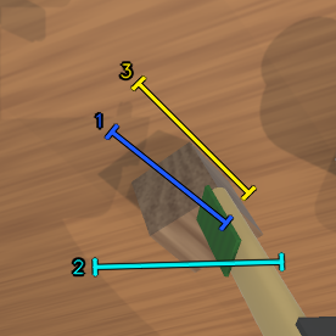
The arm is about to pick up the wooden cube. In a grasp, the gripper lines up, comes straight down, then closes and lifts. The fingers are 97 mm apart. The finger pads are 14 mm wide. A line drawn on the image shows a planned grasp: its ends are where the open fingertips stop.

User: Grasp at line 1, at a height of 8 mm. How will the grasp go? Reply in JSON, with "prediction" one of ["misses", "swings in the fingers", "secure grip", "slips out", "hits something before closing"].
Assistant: {"prediction": "secure grip"}
